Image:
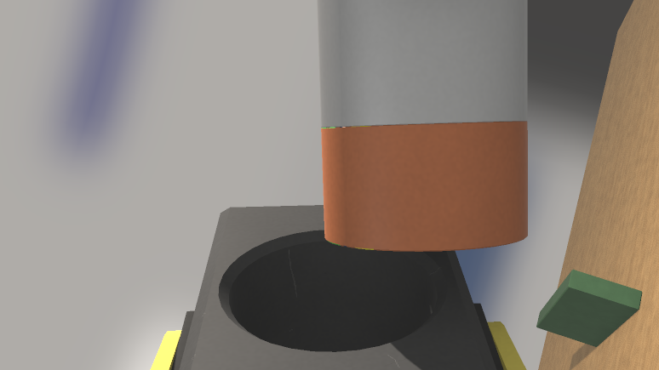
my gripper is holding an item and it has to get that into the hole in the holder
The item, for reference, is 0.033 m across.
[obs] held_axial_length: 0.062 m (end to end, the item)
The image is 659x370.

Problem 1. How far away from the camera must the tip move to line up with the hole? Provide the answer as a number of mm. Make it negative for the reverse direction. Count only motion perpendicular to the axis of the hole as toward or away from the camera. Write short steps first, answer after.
Tip at x=424, y=236, hole at x=332, y=282
Gap along the axis ≈ 6.4 mm
Pushed straight in, it lands at x=423, y=269
Its miss has a component of 13.8 px further from the camera
Scale that way ≈ 3.13 px/mm
Offset = 13.8 / 3.13 = 4.4 mm
Final answer: -4.4
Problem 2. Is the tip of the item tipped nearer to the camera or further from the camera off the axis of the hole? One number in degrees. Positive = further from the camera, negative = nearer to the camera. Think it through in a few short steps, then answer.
If it were straight, the item would be seen about 62° from end-on
It's seen about 82° from end-on
Its tail end leans 82 - 62 = 20° further from the camera, so its tip points nearer to the camera
Final answer: -20
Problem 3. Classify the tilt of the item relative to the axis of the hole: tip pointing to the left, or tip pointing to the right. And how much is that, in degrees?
2 degrees right
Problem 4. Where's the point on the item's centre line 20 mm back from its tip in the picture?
x=422, y=114
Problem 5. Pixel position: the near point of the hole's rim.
x=325, y=345
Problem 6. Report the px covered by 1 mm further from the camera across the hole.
3.2
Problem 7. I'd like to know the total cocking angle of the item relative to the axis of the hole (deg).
20
